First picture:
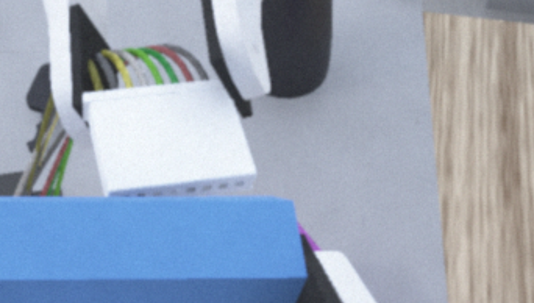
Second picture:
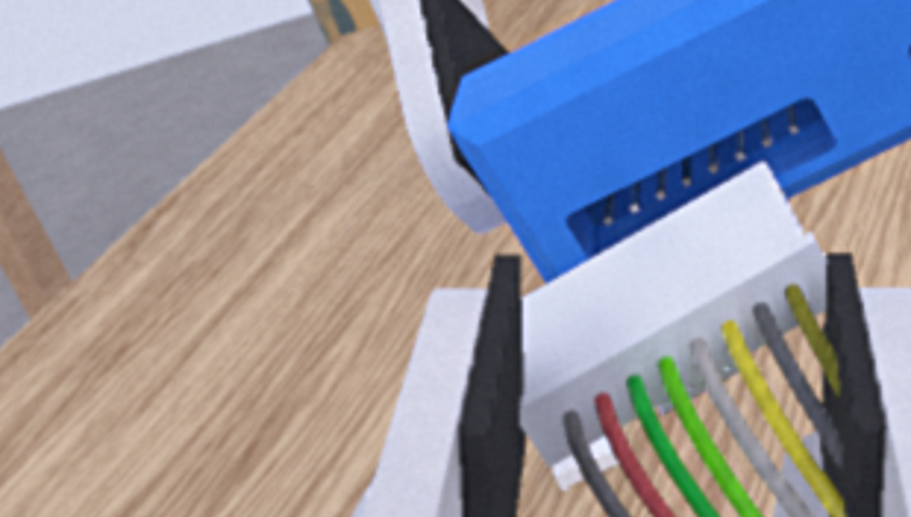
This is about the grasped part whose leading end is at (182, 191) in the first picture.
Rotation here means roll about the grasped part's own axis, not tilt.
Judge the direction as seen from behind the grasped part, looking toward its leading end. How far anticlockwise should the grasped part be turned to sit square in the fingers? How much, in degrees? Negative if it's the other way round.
-28.9
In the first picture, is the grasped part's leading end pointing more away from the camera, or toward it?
toward
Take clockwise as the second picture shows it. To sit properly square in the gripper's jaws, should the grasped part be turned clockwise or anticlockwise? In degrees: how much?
clockwise, 28.9°
